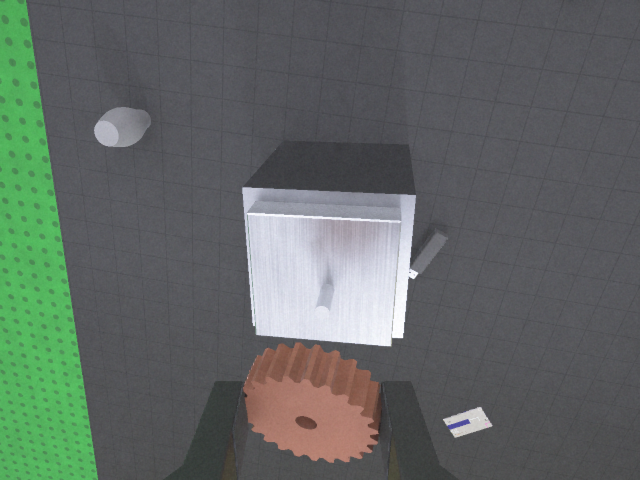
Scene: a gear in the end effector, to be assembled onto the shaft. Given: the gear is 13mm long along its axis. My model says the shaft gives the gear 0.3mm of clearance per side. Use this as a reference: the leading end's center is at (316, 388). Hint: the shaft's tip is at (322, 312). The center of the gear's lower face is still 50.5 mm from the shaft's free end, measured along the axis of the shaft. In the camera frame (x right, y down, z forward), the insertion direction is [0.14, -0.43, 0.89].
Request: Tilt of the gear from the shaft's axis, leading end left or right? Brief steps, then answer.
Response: Leading end at (316, 388)
10 mm back along its center line: (308, 413)
If it were straight, that would be at (311, 410)
The difference has a component of 2.2 px left
At about 3.01 px/mm, that's 2.2 / 3.01 = 0.7 mm
Its tail end leans asin(0.7 / 10) = 4° that way, so its leading end points right
Answer: Right
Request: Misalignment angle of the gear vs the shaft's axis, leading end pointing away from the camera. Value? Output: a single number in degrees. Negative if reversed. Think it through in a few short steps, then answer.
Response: If it were straight, the gear would be seen about 44° from end-on
It's seen about 57° from end-on
Its tail end leans 57 - 44 = 13° away from the camera, so its leading end points toward the camera
Answer: -13
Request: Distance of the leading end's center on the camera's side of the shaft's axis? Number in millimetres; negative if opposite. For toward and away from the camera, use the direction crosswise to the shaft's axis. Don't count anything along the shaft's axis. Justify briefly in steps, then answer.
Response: Leading end at (316, 388), shaft at (322, 312)
Gap along the axis ≈ 50.5 mm
Pushed straight on, it lands at (332, 308)
Its miss has a component of 6.3 px toward the camera
Scale that way ≈ 1.85 px/mm
Offset = 6.3 / 1.85 = 3.4 mm
Answer: 3.4
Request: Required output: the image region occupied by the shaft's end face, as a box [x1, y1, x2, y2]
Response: [314, 306, 329, 318]
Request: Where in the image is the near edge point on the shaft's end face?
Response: (323, 306)
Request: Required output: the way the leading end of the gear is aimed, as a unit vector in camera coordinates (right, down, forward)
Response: [0.24, -0.60, 0.76]
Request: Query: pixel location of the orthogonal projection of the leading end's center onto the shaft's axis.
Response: (303, 393)
